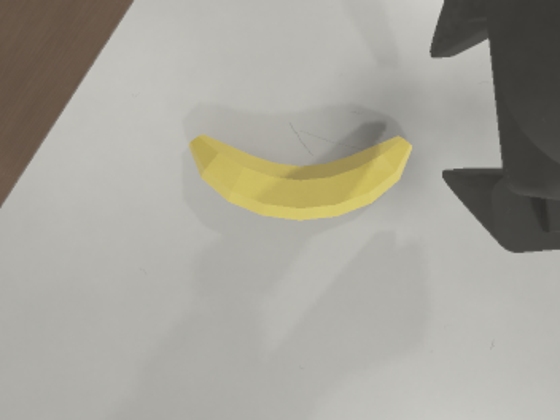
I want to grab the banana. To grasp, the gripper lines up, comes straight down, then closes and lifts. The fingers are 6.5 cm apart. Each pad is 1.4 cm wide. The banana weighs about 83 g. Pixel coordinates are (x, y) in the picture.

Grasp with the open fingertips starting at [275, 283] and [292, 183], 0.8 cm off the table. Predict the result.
A finger hits the banana on the way in.
